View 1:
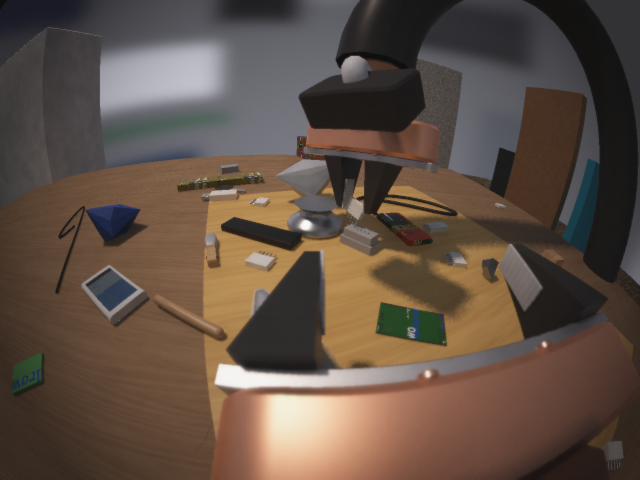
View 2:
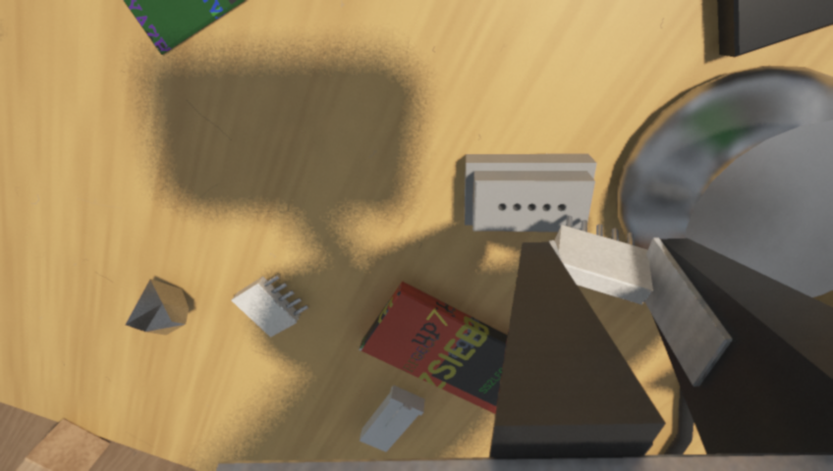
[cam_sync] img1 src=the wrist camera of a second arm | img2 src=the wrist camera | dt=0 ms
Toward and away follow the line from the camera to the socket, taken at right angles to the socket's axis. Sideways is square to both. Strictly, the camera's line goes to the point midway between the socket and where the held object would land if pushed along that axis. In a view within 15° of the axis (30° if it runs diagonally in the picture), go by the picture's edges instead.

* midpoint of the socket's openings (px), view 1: [361, 230]
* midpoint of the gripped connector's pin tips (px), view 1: [349, 220]
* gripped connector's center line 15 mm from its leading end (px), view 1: [356, 206]
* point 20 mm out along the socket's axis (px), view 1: [364, 208]
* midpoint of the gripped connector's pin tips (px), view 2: [599, 226]
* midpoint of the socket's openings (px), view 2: [531, 207]
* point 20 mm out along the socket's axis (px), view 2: [547, 250]
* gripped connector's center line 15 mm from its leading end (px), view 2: [599, 269]
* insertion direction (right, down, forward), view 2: [0.09, -0.48, 0.87]
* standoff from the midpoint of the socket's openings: 2.8 mm
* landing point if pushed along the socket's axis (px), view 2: [596, 220]
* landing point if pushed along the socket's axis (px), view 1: [349, 223]

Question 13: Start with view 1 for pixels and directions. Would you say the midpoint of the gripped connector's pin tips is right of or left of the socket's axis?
left

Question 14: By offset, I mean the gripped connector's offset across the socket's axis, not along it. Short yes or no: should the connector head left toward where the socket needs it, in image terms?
No

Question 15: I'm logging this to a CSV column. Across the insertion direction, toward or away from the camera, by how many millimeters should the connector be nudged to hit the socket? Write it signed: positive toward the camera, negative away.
10.8

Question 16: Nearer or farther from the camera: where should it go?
nearer

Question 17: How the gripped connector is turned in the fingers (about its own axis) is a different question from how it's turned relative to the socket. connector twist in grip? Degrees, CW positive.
+8.9°

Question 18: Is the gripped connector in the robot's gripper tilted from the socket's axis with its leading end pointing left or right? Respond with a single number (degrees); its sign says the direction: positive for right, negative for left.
-17.7

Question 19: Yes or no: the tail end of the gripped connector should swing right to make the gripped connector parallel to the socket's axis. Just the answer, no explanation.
no

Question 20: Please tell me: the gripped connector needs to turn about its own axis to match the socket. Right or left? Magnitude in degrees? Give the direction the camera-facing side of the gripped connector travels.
right, 10.8°

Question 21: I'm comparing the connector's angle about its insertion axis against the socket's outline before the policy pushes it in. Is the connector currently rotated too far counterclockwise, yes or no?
No.

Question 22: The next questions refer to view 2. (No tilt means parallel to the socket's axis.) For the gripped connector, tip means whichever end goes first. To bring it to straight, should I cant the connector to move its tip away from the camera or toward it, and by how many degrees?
Tip away from the camera, 2.6°

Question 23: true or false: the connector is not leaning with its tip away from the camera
true
